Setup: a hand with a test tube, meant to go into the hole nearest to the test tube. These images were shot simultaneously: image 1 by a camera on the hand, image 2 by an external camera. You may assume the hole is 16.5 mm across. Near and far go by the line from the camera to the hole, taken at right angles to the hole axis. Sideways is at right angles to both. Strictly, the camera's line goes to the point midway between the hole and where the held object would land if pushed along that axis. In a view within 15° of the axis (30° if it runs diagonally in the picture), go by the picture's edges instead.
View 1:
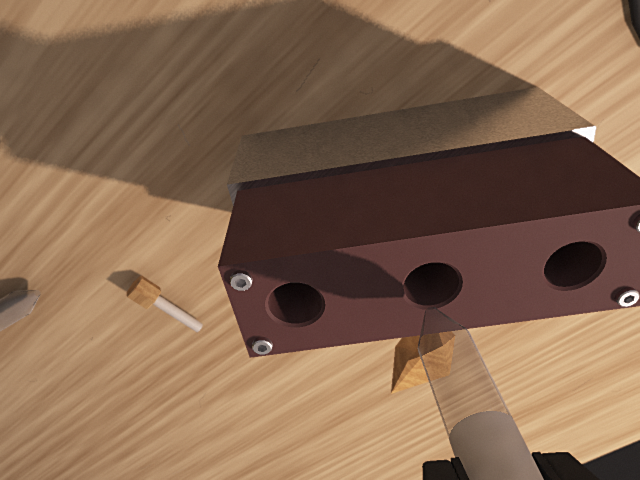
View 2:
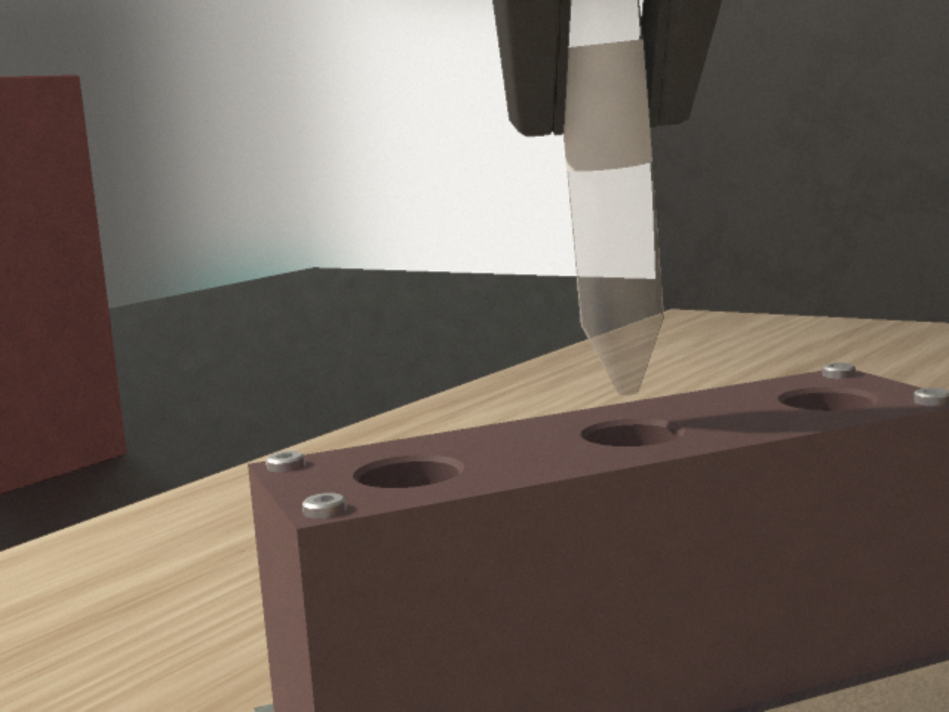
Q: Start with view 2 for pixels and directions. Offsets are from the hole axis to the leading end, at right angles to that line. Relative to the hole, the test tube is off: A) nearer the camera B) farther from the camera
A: B
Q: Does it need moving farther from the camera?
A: No.
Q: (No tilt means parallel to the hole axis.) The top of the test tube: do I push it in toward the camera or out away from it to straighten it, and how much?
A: Out away from the camera, 2 degrees
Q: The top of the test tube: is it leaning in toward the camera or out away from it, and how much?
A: In toward the camera, 2 degrees
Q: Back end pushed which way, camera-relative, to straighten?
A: Away from the camera.
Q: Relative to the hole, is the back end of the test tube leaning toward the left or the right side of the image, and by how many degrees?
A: Toward the left side, 2 degrees
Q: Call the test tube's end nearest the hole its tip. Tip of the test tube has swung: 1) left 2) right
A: 2
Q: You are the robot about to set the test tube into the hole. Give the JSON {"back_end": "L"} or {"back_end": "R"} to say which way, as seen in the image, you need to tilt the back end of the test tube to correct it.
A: {"back_end": "R"}
